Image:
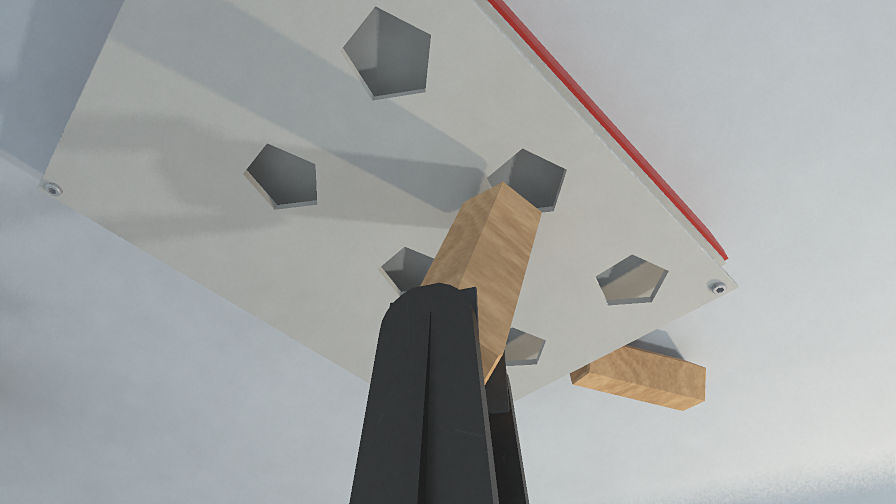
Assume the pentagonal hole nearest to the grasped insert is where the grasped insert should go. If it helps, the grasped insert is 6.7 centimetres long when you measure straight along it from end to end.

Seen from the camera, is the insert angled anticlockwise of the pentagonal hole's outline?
No

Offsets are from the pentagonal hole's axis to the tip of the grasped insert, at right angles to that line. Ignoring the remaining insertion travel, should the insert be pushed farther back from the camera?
No.

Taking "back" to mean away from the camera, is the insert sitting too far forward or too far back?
too far back

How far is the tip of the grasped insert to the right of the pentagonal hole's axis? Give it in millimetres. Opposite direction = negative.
-8.9

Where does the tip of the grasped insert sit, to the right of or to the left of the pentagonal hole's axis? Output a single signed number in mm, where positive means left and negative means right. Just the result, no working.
+8.9

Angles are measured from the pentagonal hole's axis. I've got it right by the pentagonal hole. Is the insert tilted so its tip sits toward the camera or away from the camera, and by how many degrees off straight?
Tip away from the camera, 3.5°

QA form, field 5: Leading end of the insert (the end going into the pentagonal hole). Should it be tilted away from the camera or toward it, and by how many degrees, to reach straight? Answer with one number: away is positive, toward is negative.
-3.5°

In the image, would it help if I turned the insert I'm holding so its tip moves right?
No

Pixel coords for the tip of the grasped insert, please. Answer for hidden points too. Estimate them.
(502, 216)

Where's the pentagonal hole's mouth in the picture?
(526, 186)

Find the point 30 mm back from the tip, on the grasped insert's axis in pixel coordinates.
(482, 268)

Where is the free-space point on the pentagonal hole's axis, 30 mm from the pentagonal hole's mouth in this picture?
(530, 238)

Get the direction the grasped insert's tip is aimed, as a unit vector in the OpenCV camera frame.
[0.28, -0.58, 0.76]

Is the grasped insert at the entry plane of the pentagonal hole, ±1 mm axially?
No

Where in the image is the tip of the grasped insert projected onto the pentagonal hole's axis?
(527, 196)

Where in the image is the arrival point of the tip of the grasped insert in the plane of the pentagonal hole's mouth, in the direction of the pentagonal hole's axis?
(501, 205)
